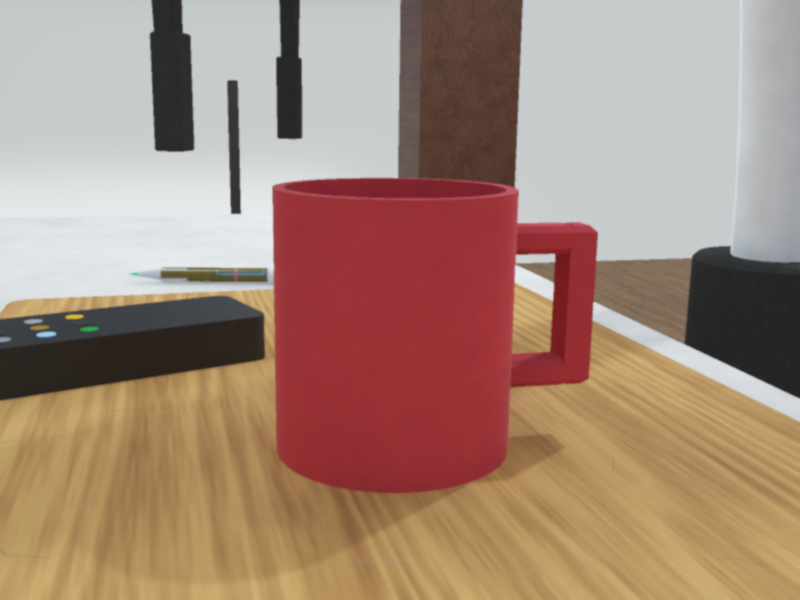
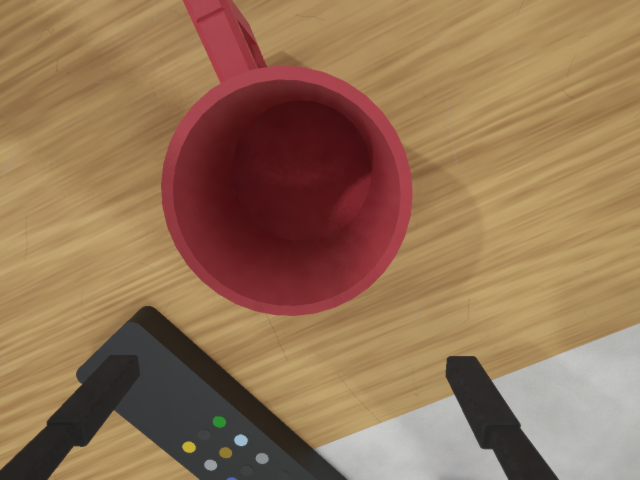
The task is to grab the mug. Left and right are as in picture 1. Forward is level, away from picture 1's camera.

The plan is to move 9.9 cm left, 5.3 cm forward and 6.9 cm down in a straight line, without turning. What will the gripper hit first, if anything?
Nothing
